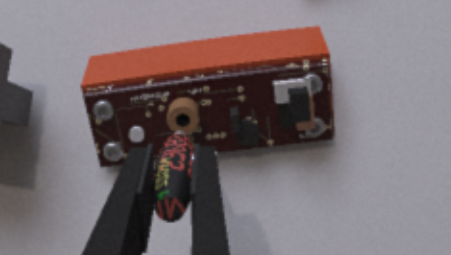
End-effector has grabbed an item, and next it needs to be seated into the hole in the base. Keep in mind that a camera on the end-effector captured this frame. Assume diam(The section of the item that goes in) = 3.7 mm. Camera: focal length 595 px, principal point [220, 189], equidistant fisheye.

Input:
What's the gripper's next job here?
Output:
It's lined up and straight, so slide it straight in.

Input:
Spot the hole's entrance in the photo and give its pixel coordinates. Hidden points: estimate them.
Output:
[182, 120]

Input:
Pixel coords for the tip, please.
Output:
[180, 136]

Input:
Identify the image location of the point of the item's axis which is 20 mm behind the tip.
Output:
[175, 172]

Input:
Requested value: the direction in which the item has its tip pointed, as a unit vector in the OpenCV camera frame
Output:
[0.00, -0.50, 0.87]

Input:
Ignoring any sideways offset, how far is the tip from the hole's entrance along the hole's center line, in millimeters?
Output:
11.1 mm

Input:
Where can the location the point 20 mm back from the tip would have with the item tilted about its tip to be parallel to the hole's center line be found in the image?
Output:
[175, 172]

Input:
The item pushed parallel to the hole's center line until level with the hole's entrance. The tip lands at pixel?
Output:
[182, 120]
